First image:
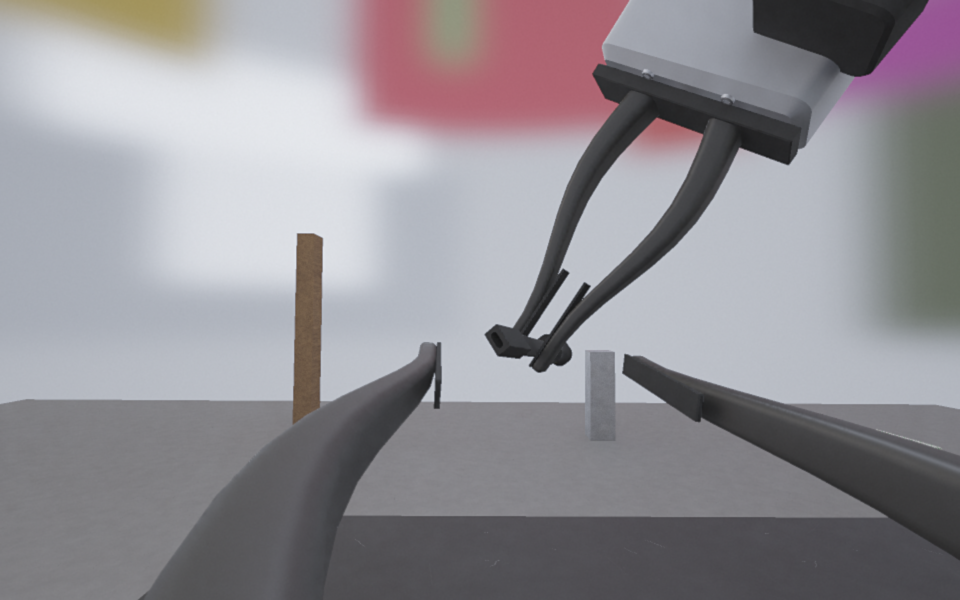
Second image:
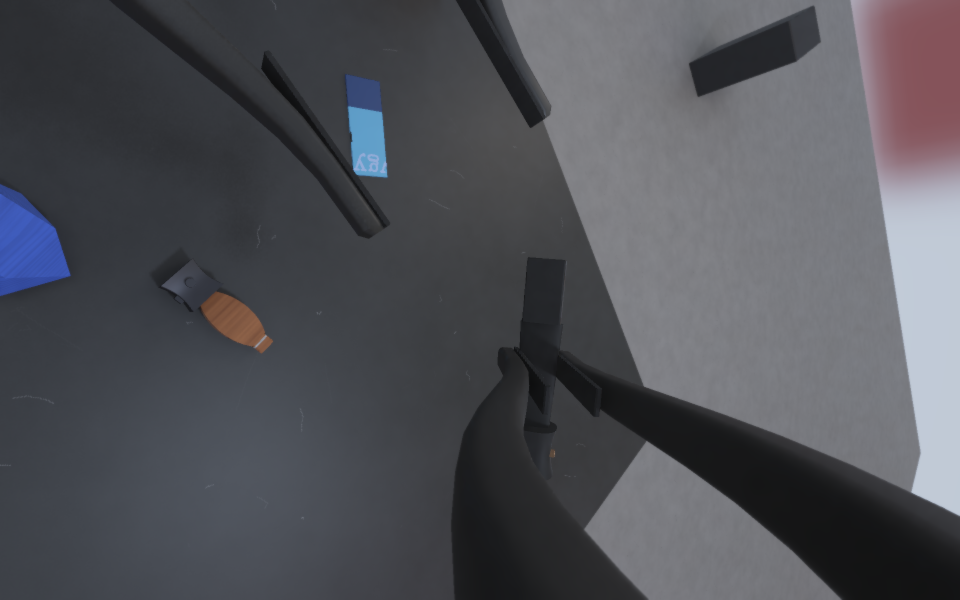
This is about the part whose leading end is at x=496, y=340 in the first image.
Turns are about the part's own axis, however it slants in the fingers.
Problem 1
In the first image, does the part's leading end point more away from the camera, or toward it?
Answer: Toward

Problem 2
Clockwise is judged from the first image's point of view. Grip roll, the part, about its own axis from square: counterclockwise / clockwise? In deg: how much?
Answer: Clockwise, 18°
